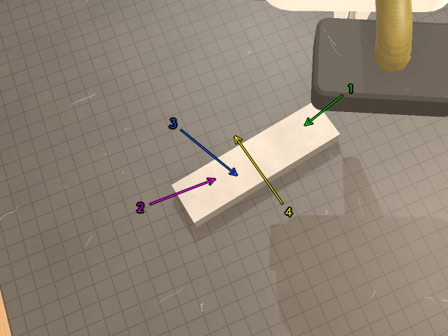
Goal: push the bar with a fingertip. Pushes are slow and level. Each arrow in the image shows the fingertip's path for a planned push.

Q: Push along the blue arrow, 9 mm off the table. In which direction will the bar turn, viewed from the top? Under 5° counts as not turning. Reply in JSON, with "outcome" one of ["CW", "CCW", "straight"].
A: {"outcome": "CCW"}
